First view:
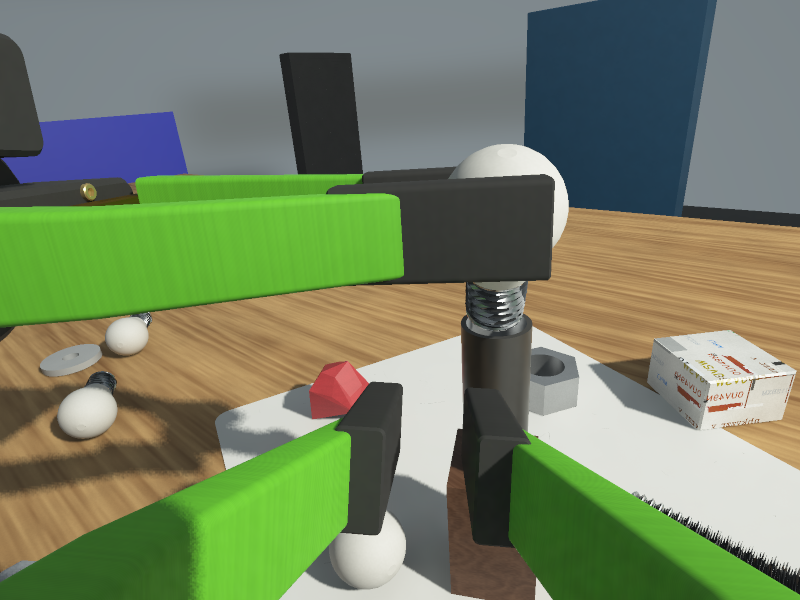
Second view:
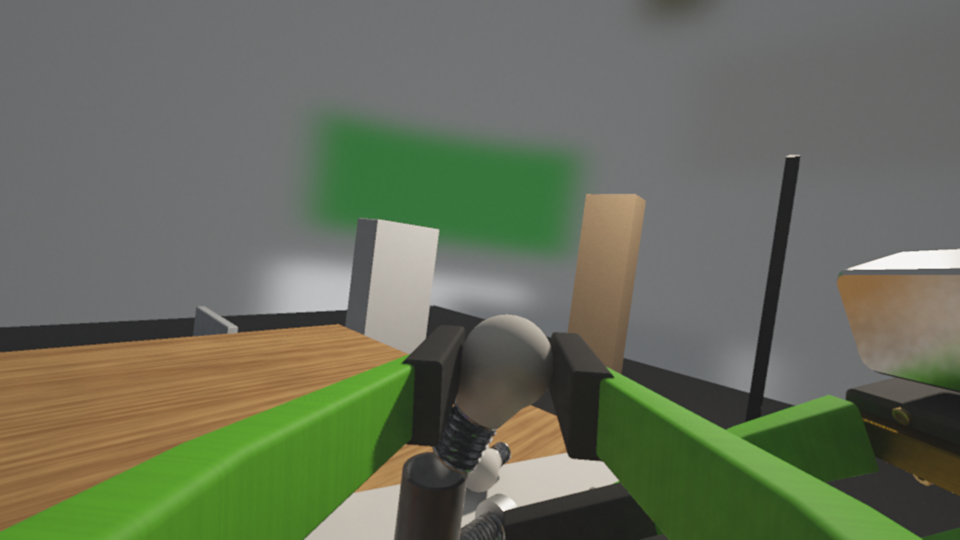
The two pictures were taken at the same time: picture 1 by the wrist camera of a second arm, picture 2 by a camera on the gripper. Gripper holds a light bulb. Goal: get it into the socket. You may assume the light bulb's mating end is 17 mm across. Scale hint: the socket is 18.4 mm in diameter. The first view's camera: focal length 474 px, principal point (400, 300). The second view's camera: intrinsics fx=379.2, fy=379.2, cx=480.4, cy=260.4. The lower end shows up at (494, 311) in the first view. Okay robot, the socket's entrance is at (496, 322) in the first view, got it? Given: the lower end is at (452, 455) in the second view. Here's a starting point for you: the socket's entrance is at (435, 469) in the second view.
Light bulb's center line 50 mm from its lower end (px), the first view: (507, 155)
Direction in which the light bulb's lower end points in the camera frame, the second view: [-0.49, 0.87, 0.04]
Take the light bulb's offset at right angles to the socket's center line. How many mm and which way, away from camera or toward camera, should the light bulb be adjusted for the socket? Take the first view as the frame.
5.3 mm away from the camera.
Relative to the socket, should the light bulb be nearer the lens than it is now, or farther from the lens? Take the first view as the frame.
Farther
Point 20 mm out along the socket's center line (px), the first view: (496, 260)
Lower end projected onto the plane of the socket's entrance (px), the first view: (493, 330)
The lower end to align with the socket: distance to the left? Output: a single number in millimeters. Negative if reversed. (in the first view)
-0.6
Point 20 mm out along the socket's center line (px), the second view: (442, 410)
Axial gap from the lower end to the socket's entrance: 6.3 mm
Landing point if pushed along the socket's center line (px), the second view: (450, 474)
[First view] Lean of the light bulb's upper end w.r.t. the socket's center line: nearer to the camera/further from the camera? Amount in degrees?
Nearer, 22 deg
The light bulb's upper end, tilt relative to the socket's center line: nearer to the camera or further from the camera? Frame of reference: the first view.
Nearer
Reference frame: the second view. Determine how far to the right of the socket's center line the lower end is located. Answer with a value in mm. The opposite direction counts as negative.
+5.1
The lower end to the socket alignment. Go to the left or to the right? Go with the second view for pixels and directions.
Left
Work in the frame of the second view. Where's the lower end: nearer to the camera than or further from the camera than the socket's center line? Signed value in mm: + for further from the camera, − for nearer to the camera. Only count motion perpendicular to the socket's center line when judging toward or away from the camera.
-1.6
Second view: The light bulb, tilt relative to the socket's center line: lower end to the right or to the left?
Left
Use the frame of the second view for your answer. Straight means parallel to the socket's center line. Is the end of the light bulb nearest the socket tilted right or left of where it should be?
left
